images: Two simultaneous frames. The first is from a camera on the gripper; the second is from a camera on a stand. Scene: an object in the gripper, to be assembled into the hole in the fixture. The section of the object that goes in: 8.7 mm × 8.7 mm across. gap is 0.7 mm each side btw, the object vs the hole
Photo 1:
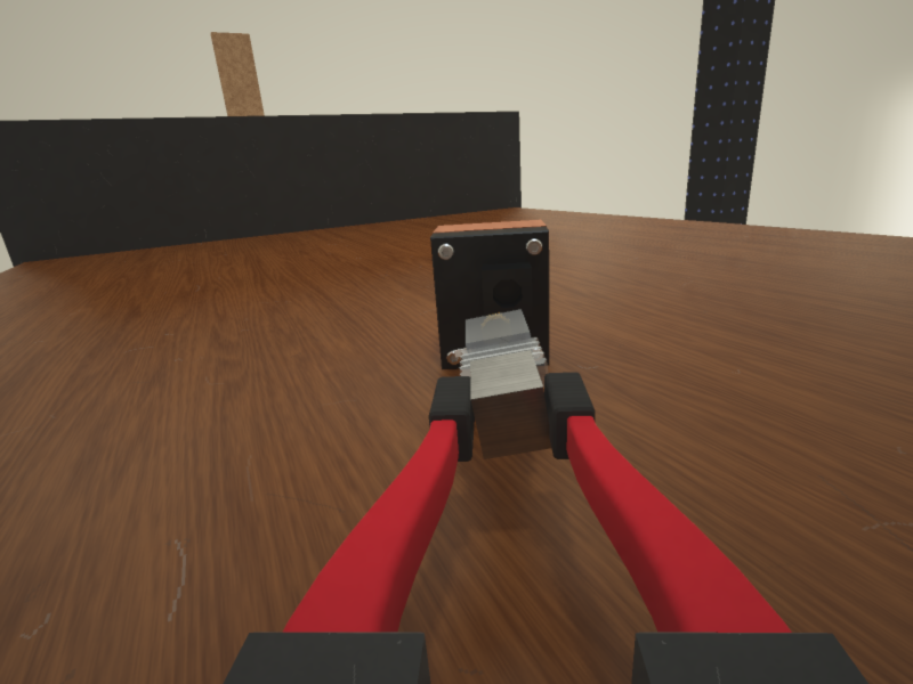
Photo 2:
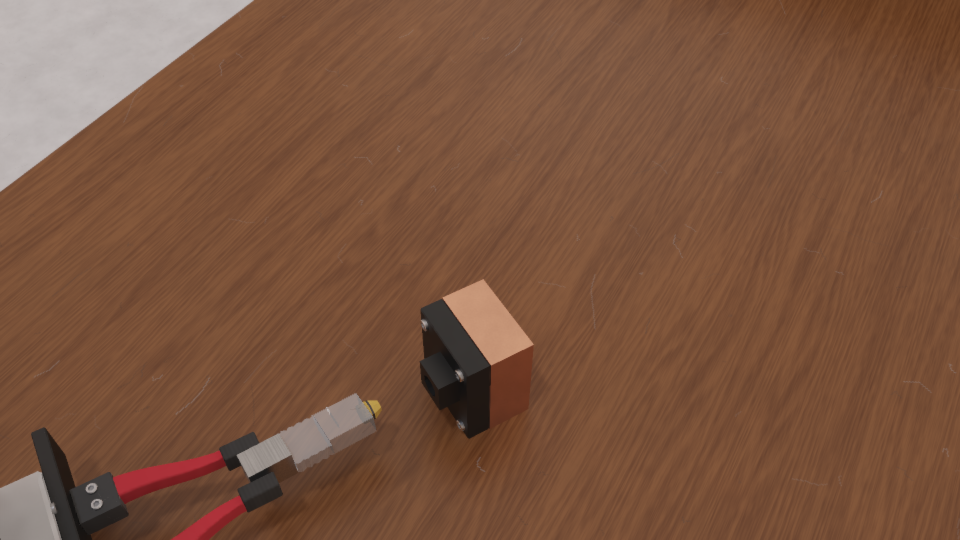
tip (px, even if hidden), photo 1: (495, 323)
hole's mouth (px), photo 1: (507, 293)
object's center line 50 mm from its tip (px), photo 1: (507, 394)
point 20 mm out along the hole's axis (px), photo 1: (509, 309)
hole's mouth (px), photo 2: (429, 386)
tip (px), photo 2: (378, 405)
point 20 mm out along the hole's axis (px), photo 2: (389, 405)
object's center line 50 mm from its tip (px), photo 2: (274, 460)
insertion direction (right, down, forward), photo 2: [0.86, -0.38, 0.33]
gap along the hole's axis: 23.3 mm
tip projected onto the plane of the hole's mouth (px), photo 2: (425, 382)
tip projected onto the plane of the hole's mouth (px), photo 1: (494, 303)
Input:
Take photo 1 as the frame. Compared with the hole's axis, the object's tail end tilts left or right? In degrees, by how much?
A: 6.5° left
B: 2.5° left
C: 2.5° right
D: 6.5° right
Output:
C
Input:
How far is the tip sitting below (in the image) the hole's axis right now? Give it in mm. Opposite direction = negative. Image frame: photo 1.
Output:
3.7
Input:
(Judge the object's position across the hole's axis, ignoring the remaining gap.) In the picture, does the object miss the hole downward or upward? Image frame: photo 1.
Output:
It misses downward in the picture.
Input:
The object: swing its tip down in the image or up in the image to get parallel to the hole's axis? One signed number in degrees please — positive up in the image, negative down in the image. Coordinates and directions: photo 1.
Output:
0.4
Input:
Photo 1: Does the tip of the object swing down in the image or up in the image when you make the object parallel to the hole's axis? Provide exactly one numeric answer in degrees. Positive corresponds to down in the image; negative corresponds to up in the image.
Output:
-0.4
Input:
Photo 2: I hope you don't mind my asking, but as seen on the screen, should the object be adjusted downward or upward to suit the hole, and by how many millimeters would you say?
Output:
Downward, 2.1 mm
